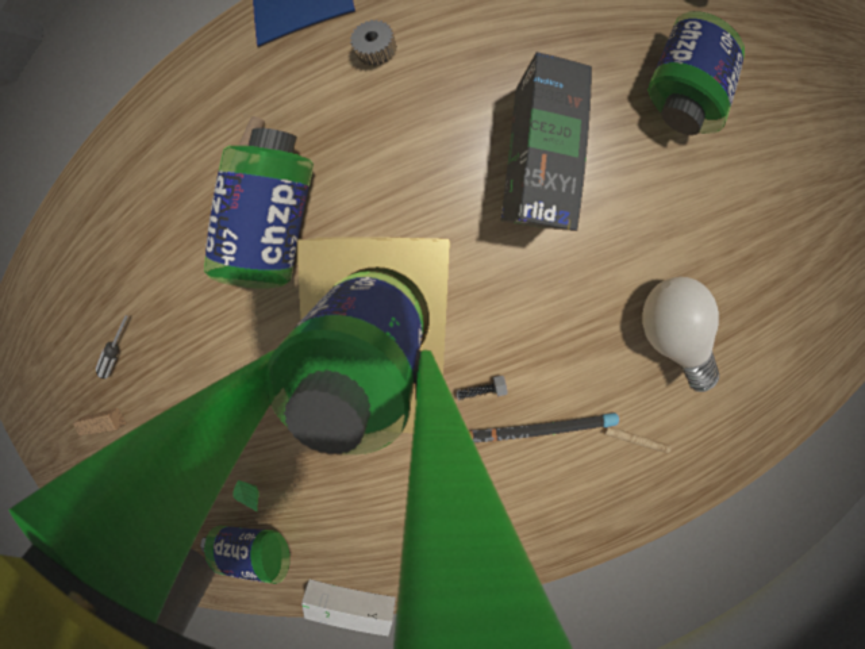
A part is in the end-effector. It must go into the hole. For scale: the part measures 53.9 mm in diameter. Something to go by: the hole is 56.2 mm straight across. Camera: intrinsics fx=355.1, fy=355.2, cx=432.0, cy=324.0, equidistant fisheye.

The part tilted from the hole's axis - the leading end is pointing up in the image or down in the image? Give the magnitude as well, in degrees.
8° up
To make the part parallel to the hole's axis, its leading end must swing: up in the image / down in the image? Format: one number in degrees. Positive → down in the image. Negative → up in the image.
+8
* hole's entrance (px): (377, 318)
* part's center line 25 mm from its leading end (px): (361, 342)
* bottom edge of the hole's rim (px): (380, 367)
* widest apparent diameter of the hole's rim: 104 px
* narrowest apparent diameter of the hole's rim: 98 px
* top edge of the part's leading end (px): (368, 274)
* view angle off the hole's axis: 18°
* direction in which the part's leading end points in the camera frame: [0.04, -0.40, 0.92]
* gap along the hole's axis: 0.6 cm
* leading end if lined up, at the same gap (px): (375, 321)
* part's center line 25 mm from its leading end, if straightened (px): (361, 335)
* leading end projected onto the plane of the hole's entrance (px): (373, 318)
